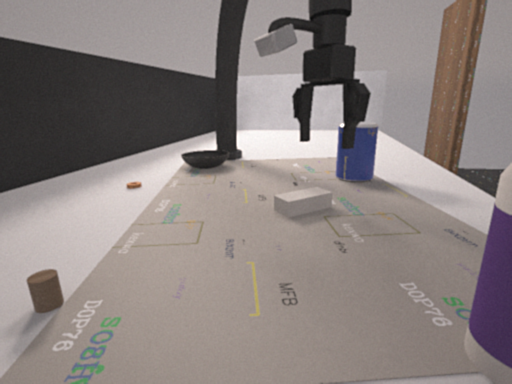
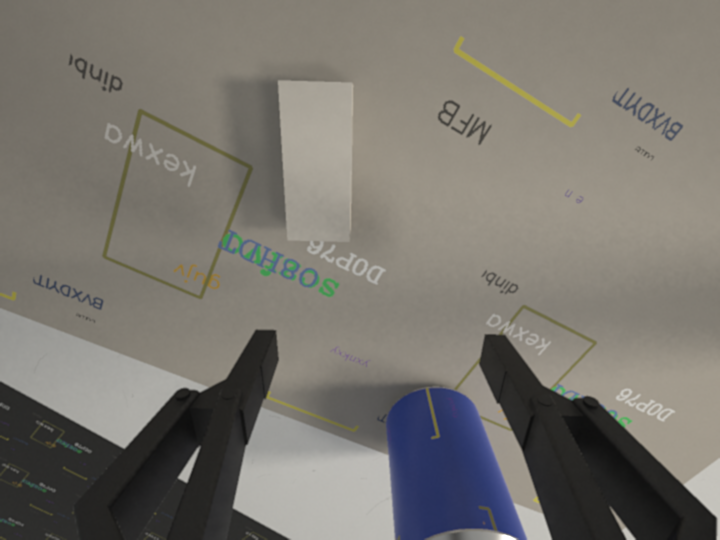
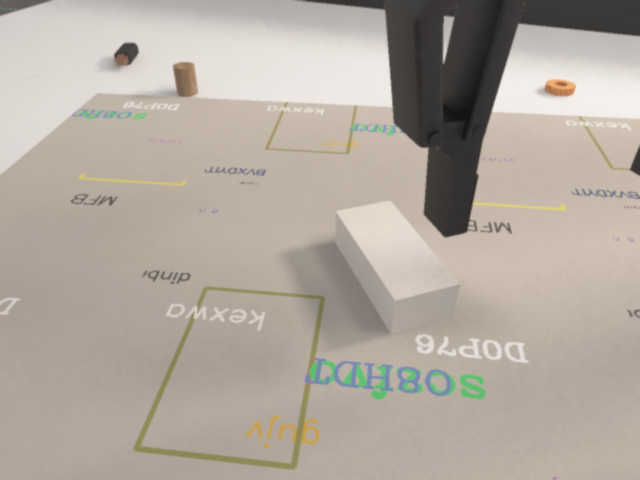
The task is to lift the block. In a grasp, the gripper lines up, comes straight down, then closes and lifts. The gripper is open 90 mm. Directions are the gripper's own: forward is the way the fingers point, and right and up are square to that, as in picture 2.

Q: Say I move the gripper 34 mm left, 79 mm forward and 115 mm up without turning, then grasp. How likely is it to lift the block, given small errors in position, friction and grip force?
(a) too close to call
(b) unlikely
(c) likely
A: b

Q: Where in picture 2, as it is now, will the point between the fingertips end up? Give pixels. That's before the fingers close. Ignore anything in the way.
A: [317, 66]

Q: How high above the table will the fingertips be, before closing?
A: 7 mm

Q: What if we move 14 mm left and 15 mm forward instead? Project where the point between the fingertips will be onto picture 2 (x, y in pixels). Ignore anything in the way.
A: [348, 328]

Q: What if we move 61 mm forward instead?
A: [375, 285]

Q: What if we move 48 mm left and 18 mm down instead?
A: [274, 376]

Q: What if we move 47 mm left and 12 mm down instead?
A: [275, 367]
